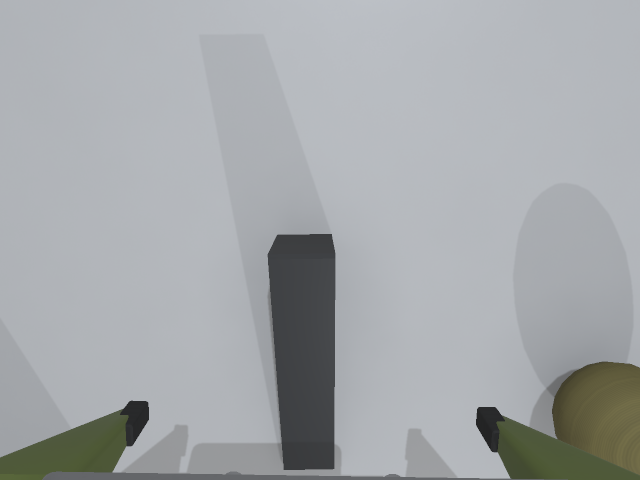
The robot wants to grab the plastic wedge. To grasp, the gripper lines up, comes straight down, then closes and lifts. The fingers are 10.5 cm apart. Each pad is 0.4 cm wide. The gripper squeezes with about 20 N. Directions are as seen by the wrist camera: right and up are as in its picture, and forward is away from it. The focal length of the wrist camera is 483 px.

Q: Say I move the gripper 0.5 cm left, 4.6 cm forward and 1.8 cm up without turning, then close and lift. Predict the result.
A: It's held firmly, and lifts cleanly.

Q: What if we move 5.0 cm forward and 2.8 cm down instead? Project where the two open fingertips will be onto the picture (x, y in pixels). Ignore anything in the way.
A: (191, 435) and (438, 439)

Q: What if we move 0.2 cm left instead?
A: (144, 410) and (470, 415)

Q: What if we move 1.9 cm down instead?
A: (149, 471) and (475, 476)

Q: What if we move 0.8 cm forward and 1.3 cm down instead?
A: (157, 439) and (468, 444)

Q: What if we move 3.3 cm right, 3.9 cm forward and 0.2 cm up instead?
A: (264, 370) and (525, 375)

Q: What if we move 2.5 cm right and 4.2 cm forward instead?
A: (248, 374) and (504, 378)
